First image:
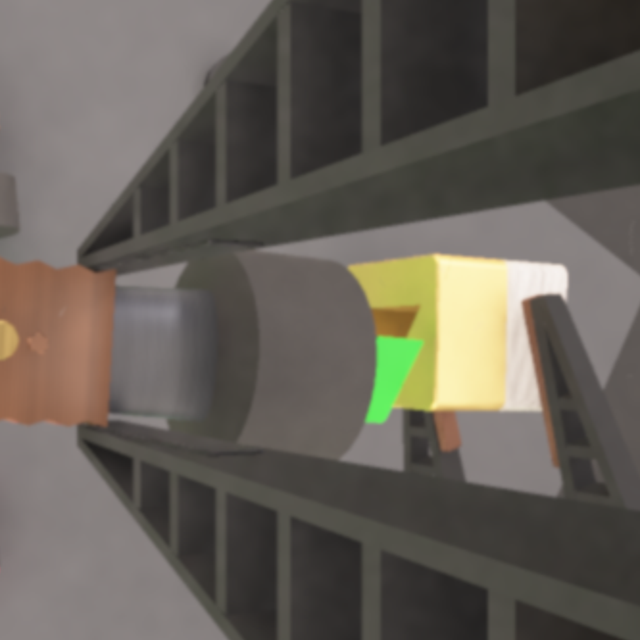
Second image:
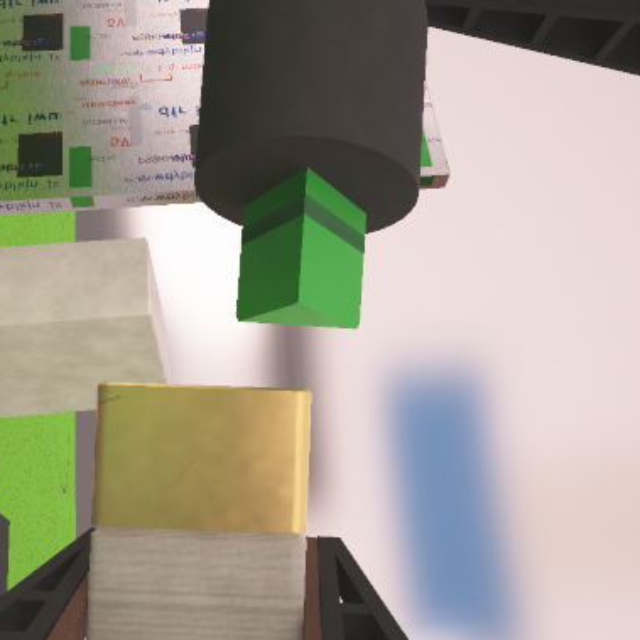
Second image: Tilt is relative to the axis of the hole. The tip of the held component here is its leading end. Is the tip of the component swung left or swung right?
It's swung left.
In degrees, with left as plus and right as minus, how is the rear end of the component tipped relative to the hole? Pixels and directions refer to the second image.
-2°
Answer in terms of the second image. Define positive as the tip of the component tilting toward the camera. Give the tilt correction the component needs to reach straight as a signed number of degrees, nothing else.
-2
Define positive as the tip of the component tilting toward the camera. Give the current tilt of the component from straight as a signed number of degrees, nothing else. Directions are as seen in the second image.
2
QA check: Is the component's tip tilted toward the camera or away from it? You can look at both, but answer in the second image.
The tip is tilted 2° toward the camera.
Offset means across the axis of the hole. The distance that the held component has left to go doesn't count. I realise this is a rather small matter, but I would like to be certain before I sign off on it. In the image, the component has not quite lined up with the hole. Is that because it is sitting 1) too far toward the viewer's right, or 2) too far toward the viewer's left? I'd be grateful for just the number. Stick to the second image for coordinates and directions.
1
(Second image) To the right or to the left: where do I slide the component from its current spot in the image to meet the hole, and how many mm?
To the left, 11.4 mm
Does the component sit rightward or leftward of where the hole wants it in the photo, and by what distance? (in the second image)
Rightward, 11.4 mm
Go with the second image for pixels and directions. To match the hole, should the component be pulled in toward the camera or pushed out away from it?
Pushed out
